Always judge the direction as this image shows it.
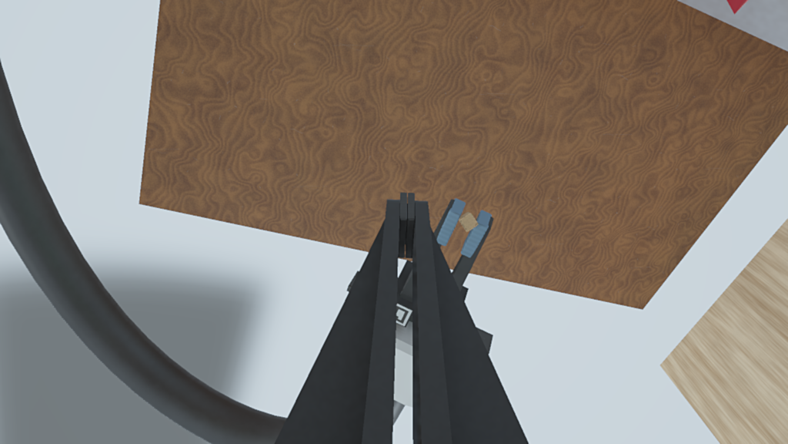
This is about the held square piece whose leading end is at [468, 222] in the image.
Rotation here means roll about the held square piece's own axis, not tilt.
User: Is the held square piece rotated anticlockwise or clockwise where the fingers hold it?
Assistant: Clockwise
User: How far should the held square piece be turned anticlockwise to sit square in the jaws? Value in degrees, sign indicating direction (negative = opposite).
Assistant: 31
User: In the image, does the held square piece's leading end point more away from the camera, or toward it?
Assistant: Toward
